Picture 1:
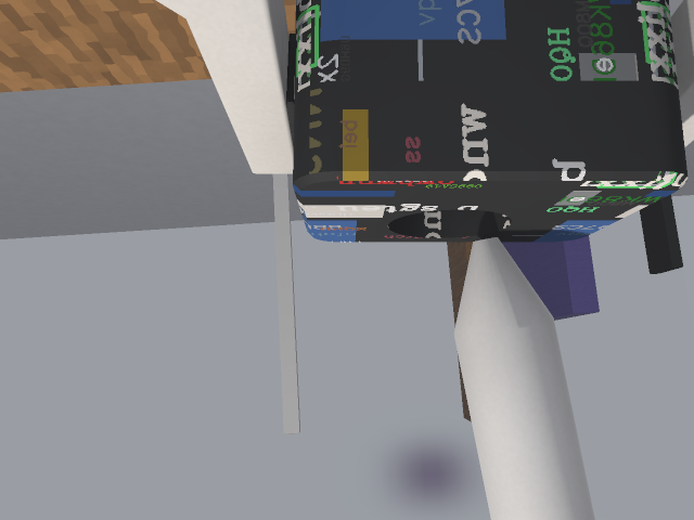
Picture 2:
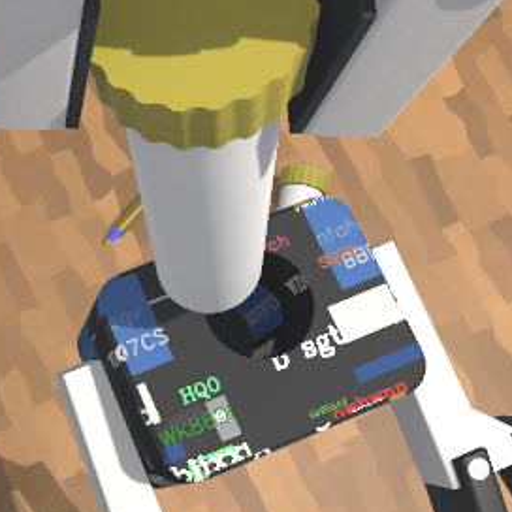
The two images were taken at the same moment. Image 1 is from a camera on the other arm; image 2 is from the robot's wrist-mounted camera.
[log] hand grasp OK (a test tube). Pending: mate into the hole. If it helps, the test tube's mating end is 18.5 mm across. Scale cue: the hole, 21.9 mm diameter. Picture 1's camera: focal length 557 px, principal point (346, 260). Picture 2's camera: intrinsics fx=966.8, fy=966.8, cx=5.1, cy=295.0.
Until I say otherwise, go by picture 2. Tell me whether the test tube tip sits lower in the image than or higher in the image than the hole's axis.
higher
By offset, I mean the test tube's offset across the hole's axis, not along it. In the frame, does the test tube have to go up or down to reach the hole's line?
It has to go down in the frame.
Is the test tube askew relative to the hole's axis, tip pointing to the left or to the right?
right
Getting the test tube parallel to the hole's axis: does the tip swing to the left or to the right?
left
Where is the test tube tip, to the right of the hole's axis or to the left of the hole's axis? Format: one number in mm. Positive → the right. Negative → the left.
-10
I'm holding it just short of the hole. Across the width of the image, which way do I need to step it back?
To the right.
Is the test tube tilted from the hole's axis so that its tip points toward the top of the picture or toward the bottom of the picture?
down
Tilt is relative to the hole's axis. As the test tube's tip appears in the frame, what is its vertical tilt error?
Tip tilted down
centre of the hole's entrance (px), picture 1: (448, 225)
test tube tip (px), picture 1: (485, 239)
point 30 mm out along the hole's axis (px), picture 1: (454, 396)
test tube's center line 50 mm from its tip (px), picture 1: (538, 500)
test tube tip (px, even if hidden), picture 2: (209, 288)
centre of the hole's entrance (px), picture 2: (258, 303)
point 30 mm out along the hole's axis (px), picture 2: (307, 264)
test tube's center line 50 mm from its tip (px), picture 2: (205, 194)
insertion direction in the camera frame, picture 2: [-0.02, 0.22, 0.97]
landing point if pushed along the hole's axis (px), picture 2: (208, 290)
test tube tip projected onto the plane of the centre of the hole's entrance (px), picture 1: (484, 232)
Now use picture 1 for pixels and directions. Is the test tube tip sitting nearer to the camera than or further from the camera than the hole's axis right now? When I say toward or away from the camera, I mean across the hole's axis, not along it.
further
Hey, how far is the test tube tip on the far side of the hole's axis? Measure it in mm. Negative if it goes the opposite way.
8
